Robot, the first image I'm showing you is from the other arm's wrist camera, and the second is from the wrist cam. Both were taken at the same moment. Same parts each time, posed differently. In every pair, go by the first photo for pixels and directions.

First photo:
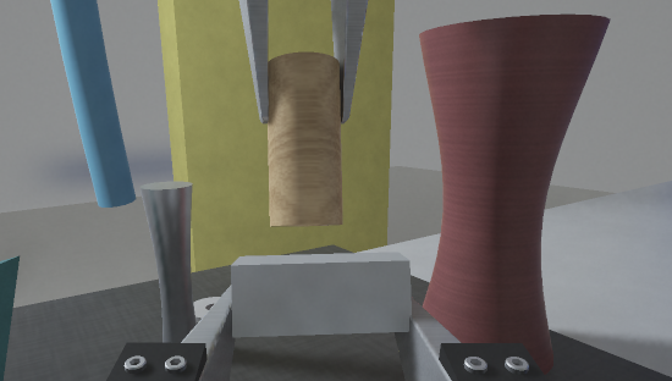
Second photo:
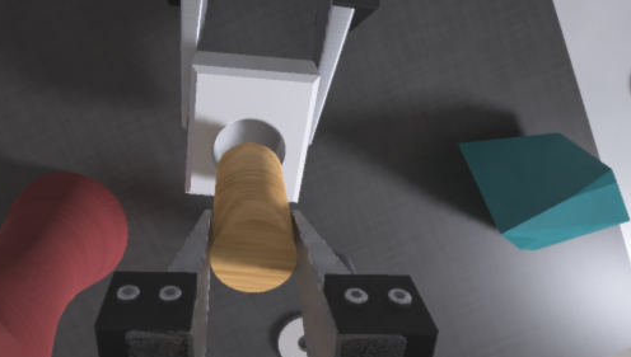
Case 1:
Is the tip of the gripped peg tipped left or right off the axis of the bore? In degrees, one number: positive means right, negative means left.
0
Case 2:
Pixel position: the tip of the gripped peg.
(306, 225)
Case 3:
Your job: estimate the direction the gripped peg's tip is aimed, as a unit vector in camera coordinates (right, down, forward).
[0.02, 1.00, 0.01]

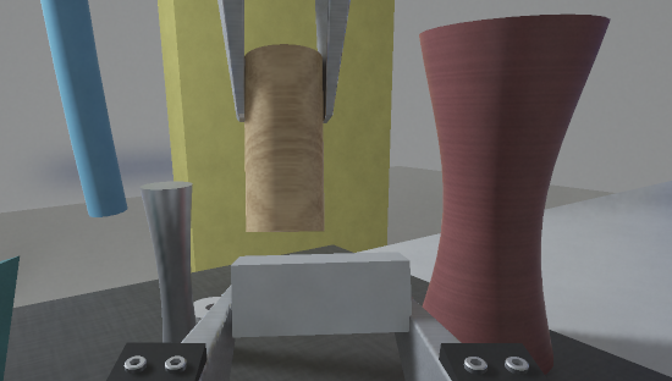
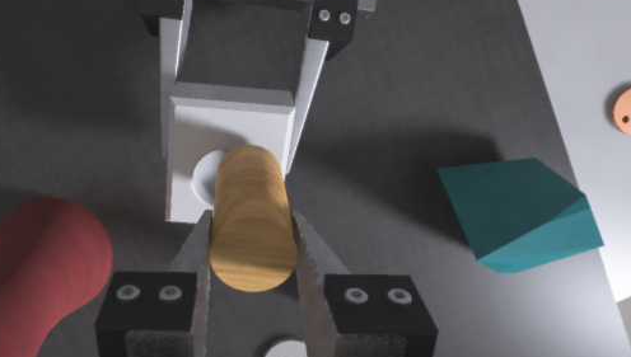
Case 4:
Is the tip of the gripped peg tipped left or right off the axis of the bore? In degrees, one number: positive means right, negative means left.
-1
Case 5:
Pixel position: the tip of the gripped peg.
(285, 231)
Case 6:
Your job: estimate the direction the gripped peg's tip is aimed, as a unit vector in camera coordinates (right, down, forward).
[0.01, 1.00, 0.01]

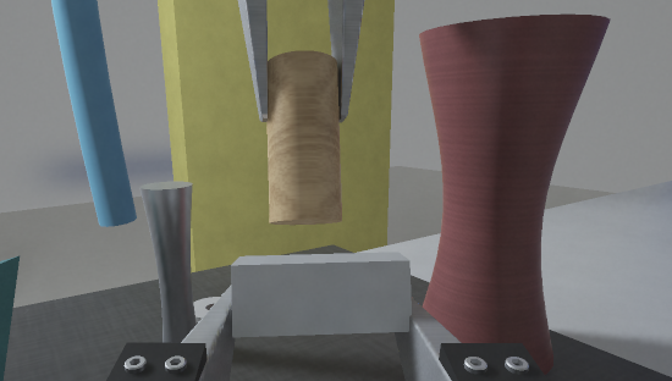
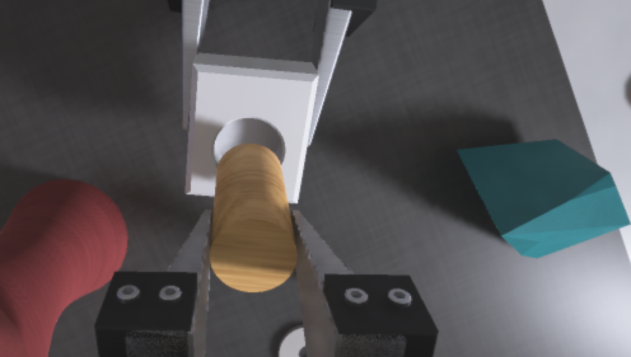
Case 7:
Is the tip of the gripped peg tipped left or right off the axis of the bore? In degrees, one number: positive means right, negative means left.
0
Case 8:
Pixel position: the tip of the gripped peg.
(305, 222)
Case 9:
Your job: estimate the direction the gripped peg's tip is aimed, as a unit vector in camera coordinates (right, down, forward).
[0.03, 1.00, -0.04]

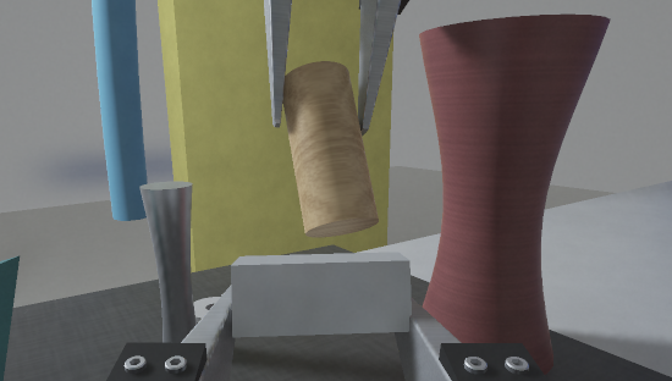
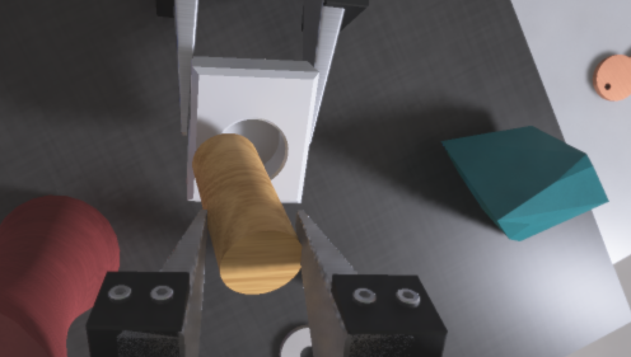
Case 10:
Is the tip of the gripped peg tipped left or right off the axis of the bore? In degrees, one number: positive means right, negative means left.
8
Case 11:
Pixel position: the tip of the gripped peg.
(341, 228)
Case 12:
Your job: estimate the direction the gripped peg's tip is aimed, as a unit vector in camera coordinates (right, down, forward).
[0.16, 0.97, -0.19]

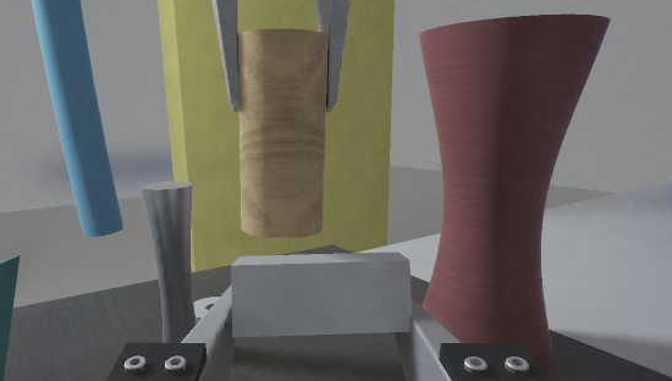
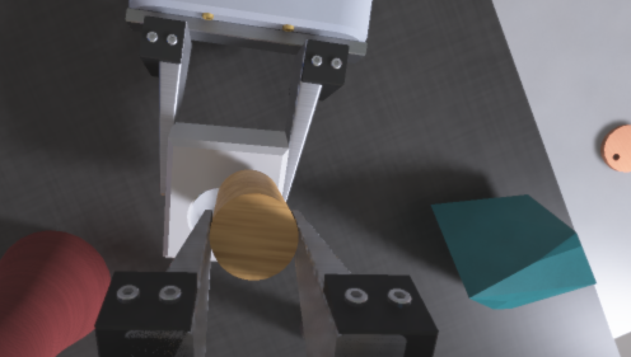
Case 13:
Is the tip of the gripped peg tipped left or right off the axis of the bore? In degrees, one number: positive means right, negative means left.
-2
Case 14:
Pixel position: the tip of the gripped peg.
(282, 227)
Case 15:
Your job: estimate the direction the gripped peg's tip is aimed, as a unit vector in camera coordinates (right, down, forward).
[-0.01, 0.97, 0.26]
